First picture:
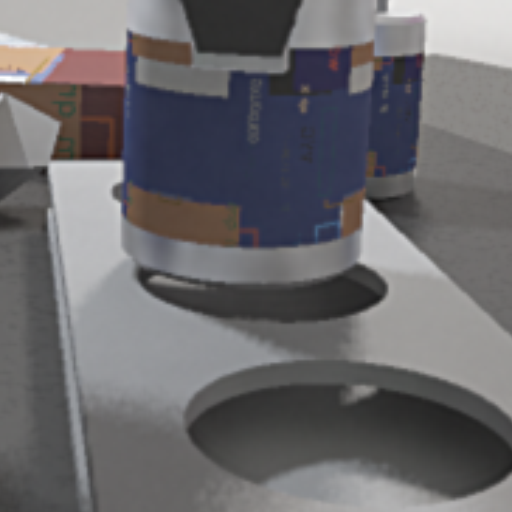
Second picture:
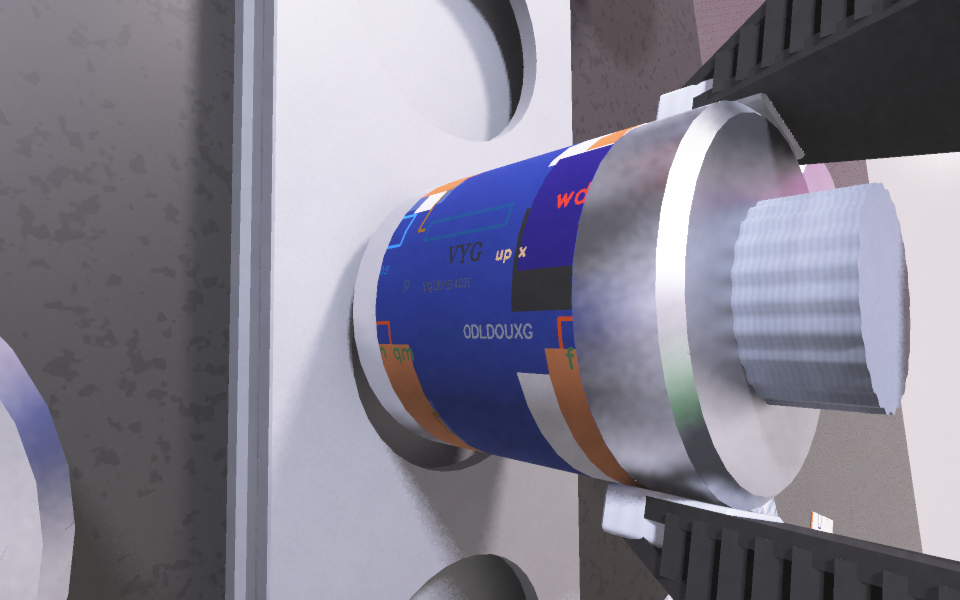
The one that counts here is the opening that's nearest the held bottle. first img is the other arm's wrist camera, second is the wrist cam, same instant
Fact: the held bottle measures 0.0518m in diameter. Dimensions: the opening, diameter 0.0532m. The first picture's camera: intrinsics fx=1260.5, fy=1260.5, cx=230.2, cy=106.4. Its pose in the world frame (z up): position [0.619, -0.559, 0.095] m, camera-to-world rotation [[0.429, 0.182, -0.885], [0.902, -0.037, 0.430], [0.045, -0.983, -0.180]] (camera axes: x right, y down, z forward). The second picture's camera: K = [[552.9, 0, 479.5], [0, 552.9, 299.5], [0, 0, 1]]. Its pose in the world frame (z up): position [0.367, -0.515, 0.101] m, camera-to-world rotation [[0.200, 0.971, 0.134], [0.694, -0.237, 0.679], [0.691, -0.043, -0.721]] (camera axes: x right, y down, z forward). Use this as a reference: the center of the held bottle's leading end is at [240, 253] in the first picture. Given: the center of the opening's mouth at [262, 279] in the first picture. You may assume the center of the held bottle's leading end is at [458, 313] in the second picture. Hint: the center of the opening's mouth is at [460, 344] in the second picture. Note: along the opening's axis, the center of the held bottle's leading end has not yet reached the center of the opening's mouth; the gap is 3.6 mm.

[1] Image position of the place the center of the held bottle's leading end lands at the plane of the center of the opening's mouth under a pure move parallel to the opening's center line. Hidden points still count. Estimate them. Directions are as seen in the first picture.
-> [239, 269]
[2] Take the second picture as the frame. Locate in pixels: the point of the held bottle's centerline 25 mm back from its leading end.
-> [553, 310]
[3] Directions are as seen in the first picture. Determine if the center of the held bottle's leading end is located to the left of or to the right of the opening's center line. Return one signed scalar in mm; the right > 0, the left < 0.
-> -5.1
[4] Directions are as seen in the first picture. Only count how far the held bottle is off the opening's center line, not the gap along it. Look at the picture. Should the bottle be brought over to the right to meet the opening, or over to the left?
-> right
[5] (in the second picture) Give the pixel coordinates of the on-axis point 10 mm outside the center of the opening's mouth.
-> [493, 345]
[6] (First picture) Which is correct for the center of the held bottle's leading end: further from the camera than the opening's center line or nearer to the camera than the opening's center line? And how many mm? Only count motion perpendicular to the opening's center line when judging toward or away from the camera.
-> 5.6 mm further
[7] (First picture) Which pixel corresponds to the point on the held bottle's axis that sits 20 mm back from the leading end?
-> [244, 163]
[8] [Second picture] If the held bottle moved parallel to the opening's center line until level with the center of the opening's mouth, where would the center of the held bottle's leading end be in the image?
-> [447, 314]
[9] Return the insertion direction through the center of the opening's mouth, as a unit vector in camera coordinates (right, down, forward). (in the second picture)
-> [-0.69, 0.04, 0.72]
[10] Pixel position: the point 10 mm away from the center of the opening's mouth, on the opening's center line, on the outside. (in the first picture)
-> [265, 233]
